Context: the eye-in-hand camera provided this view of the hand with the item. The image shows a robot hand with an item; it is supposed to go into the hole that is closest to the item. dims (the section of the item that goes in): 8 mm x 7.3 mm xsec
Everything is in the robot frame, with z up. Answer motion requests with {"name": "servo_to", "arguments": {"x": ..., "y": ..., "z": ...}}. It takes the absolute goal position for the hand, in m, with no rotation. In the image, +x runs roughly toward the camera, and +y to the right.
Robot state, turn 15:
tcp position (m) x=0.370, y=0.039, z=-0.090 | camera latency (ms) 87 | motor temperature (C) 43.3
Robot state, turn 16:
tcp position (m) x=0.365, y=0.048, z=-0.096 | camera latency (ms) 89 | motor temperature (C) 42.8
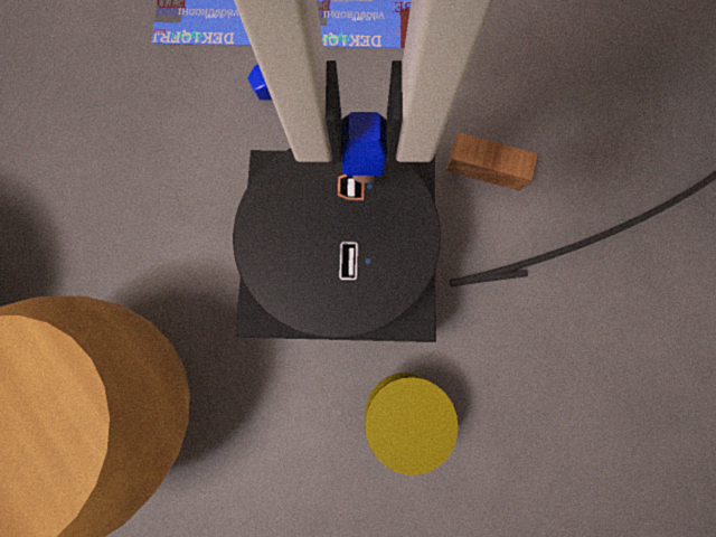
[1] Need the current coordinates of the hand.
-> x=0.365, y=0.048, z=-0.096

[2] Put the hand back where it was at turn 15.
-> {"name": "servo_to", "arguments": {"x": 0.370, "y": 0.039, "z": -0.090}}

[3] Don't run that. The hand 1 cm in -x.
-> {"name": "servo_to", "arguments": {"x": 0.355, "y": 0.048, "z": -0.096}}

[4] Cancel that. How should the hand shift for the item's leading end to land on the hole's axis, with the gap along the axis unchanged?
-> {"name": "servo_to", "arguments": {"x": 0.368, "y": 0.044, "z": -0.096}}
